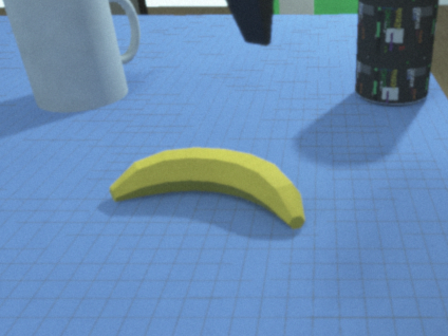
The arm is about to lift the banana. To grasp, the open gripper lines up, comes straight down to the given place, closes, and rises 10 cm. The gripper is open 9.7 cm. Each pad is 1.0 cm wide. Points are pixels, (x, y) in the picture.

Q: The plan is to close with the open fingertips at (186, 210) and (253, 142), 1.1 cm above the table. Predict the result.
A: It's held firmly, and lifts cleanly.
